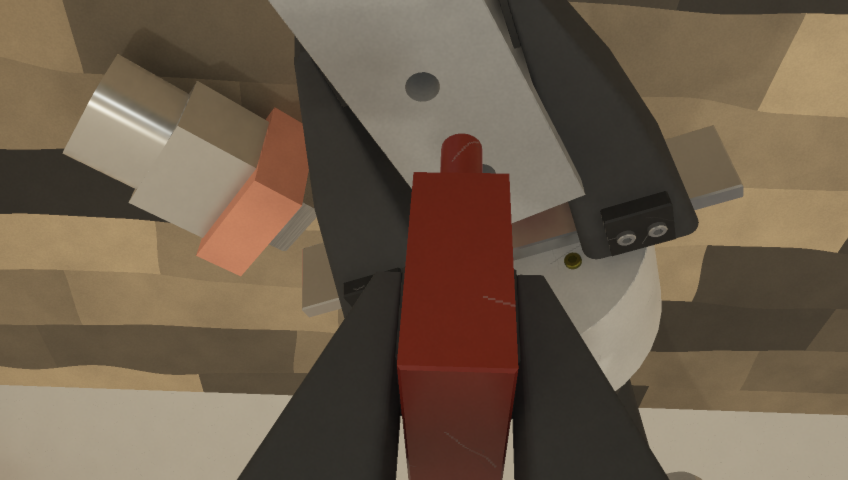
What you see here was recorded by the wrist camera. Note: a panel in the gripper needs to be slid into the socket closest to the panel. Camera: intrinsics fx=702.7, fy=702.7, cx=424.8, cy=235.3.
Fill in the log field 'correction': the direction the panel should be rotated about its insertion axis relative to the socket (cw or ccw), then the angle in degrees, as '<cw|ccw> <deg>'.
ccw 27
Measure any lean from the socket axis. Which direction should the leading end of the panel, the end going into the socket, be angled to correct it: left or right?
left
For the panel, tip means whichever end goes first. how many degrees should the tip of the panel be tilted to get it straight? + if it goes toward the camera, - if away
-2°
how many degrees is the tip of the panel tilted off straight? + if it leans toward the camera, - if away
+2°
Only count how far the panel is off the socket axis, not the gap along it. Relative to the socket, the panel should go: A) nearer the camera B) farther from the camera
B
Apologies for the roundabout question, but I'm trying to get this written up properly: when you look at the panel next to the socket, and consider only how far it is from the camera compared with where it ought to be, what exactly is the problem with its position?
It's too close to the camera
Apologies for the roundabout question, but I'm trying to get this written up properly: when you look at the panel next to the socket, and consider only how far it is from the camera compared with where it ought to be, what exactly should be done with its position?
Move it farther from the camera
